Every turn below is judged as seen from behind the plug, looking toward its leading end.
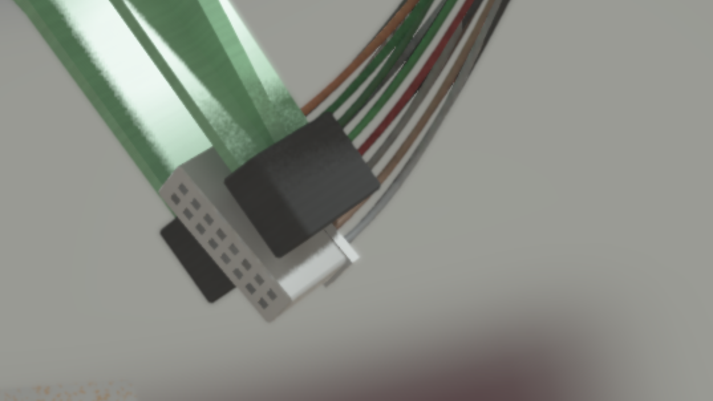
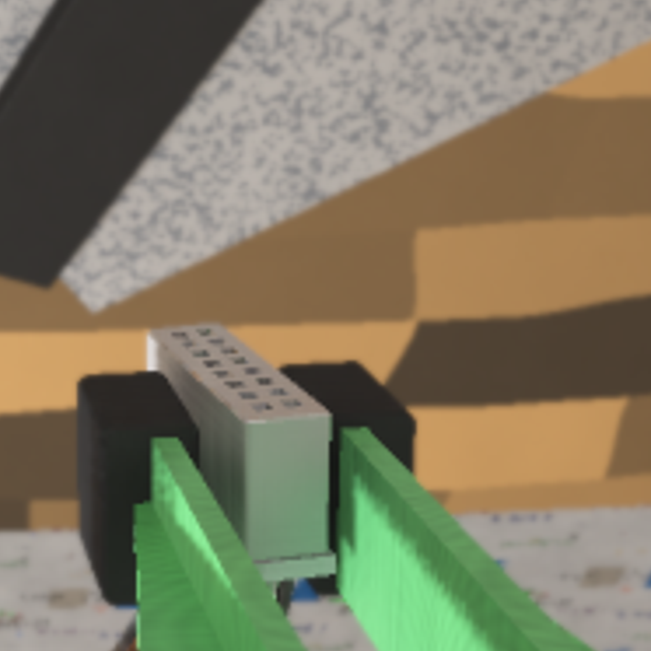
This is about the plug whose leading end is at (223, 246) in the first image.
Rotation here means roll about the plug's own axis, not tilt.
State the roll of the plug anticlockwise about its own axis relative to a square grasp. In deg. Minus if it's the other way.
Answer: -8
